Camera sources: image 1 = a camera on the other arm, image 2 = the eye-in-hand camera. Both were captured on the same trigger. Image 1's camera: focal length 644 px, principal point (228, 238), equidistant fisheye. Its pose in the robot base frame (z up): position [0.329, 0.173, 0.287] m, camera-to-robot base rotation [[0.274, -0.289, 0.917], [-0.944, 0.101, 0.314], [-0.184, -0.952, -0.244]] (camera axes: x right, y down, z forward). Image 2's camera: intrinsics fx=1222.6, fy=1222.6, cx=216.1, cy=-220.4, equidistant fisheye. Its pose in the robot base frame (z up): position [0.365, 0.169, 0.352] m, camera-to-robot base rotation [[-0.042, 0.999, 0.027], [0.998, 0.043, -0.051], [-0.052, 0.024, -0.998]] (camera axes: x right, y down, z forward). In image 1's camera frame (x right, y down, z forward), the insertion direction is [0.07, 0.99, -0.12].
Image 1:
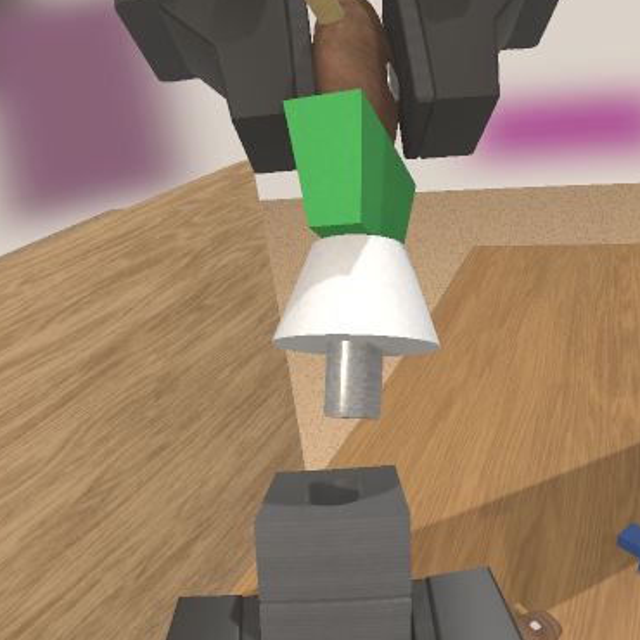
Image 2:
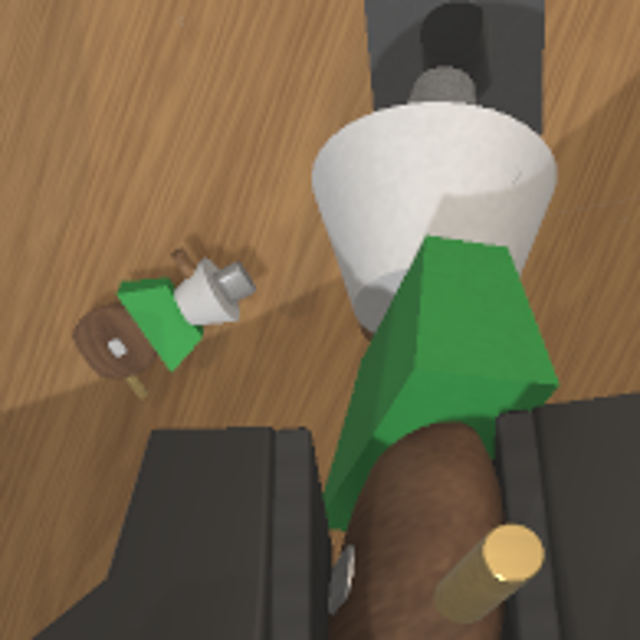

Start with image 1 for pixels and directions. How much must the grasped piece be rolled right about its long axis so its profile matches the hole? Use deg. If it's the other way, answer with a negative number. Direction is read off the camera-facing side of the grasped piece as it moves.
17
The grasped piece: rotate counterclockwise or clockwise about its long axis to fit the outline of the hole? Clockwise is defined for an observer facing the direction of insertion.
Counterclockwise
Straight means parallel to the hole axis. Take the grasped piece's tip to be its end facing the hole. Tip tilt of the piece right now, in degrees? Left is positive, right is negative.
+6°
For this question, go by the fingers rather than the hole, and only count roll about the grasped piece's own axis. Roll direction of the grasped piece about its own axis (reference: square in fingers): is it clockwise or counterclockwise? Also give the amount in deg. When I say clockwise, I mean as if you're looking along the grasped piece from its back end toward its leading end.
16 deg clockwise
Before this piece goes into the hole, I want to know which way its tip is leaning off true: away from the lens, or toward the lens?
Toward the lens
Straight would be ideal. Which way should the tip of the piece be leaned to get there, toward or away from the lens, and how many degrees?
Away from the lens, 11°
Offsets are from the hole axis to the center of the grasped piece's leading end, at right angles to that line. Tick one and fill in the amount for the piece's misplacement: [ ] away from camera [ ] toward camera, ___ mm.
Toward camera, 2 mm
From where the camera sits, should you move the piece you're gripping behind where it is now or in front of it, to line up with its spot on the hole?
Behind
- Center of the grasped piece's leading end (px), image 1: (353, 418)
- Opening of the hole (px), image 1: (333, 490)
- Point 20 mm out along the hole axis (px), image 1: (324, 337)
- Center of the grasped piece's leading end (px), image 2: (435, 105)
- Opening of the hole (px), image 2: (457, 55)
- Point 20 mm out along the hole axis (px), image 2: (479, 191)
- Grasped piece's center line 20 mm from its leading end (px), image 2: (430, 290)
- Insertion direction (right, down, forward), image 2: [0.06, -0.40, 0.91]
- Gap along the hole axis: 10 mm
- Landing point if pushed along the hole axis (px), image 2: (427, 43)
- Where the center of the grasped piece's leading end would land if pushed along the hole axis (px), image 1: (356, 493)
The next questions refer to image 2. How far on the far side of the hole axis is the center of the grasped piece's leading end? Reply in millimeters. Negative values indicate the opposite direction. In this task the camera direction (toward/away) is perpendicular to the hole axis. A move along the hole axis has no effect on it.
-2
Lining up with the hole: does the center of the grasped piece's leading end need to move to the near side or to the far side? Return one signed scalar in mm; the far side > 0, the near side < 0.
2
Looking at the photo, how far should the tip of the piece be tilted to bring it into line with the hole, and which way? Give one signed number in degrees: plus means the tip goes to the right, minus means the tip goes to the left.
-7°
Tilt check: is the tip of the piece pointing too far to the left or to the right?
right
